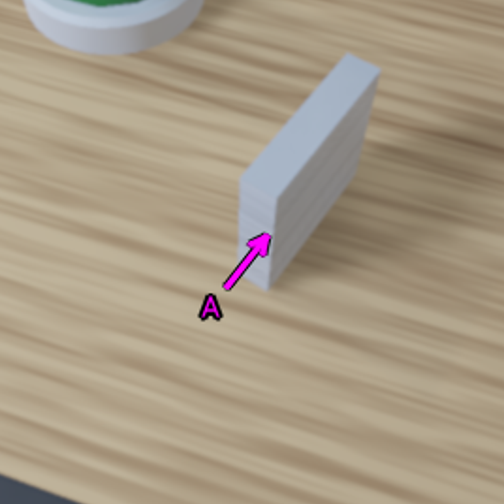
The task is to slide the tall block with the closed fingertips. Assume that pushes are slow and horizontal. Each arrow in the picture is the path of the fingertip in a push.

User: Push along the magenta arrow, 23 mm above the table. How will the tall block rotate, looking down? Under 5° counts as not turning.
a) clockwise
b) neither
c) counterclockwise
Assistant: b

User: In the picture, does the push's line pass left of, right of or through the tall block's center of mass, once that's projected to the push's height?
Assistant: Through it

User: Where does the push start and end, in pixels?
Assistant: From (227, 286) to (266, 237)
